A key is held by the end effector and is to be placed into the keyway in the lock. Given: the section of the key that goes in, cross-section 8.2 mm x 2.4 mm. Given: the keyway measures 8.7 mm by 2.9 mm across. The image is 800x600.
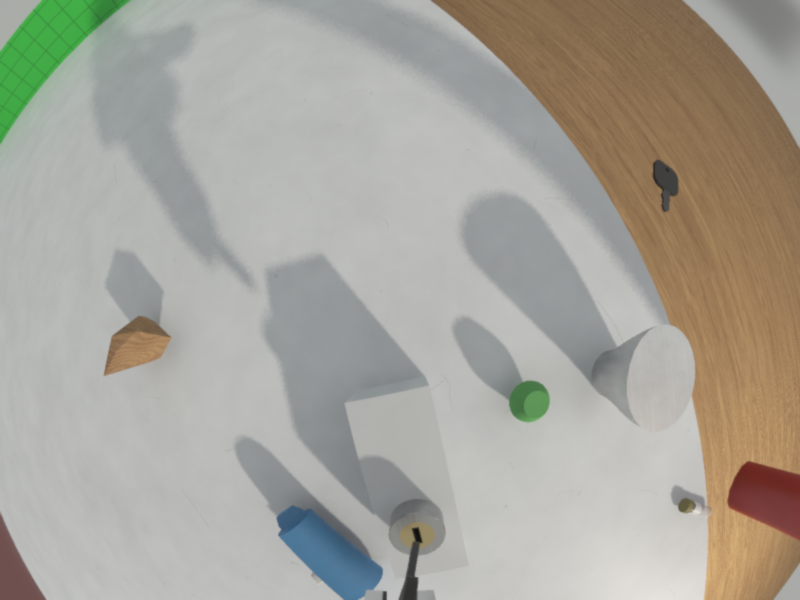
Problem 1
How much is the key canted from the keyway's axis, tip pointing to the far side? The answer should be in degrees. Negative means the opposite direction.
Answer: -16
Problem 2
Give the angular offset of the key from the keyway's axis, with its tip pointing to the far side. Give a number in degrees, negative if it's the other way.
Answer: -16
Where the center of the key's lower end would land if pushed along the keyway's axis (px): (415, 527)
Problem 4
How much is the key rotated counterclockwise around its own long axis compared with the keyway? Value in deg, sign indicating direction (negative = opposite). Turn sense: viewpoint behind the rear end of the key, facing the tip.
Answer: -22
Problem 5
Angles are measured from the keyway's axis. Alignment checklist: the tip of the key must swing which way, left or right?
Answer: left
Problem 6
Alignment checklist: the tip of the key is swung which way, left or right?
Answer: right
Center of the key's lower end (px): (415, 543)
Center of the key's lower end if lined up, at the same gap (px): (417, 551)
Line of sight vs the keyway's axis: 34 deg
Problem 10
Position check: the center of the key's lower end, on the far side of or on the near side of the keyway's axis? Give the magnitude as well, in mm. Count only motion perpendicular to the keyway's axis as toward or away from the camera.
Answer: 4.1 mm to the near side
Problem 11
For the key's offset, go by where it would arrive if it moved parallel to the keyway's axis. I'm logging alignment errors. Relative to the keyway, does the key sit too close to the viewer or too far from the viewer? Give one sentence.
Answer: It sits too close to the viewer.
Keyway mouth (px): (417, 535)
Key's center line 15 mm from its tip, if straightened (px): (416, 567)
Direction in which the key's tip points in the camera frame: [0.16, -0.13, 0.98]
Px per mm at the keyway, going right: 2.5
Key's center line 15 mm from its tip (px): (410, 574)
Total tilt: 18 deg
